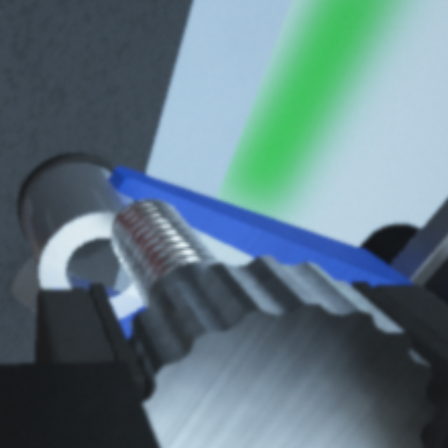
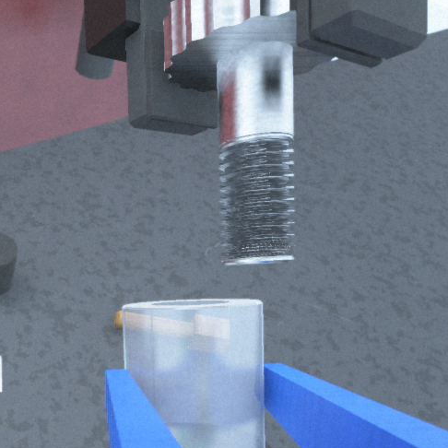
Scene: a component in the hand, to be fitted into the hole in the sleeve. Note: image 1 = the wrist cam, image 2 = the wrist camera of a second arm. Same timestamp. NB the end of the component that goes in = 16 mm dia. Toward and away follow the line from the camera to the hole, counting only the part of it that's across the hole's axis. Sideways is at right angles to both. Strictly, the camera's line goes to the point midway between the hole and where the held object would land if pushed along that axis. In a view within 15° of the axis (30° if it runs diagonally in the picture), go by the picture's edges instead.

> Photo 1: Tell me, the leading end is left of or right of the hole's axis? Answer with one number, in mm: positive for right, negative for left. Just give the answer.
13.0
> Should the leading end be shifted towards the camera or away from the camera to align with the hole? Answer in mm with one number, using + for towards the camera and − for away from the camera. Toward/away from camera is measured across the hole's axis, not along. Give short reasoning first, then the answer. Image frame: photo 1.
Photo 1: leading end at [145, 229], hole at [101, 269]
Photo 2: leading end at [256, 263], hole at [189, 302]
Let g be the gap along the axis, d the offset away from photo 1's camera, and s the offset to the right in photo 1
s ≈ 13.0 mm
In photo 1 it looks -4.3 mm out along the axis: 0.55 g + 0.83 d - 0.07 s = -4.3
In photo 2 it looks 8.5 mm out along the axis: 1.0 g - 0.05 d - 0.02 s = 8.5
Solving: g = 8.3 mm, d = -9.6 mm
=> -9.6
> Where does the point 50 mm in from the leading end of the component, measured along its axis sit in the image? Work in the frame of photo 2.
[253, 36]
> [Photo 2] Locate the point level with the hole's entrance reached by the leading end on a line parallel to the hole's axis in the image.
[257, 299]
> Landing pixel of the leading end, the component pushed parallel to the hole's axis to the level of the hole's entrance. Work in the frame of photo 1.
[134, 213]
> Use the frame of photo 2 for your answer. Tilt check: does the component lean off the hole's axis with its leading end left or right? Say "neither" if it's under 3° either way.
neither
